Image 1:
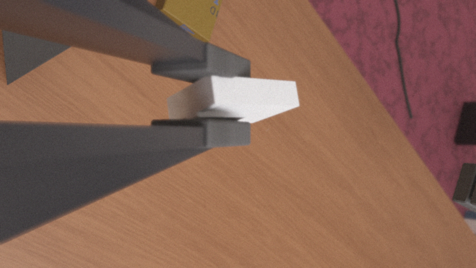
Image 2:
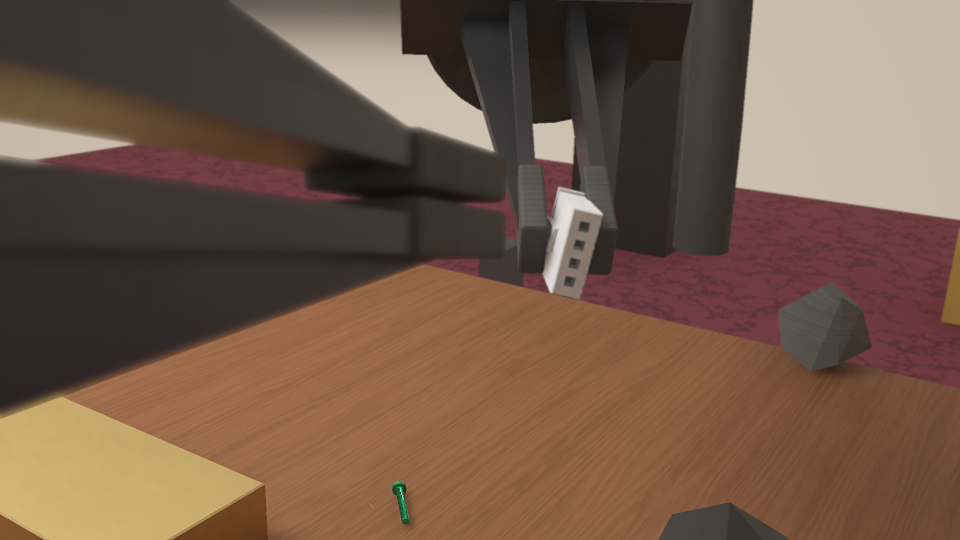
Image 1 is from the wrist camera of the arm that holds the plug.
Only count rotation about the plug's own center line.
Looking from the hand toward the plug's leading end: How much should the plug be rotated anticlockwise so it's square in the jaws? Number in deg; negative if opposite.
-12
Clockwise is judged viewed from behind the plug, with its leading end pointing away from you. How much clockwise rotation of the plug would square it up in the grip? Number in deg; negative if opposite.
12
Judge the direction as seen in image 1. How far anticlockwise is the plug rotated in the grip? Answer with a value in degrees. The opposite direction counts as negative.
12
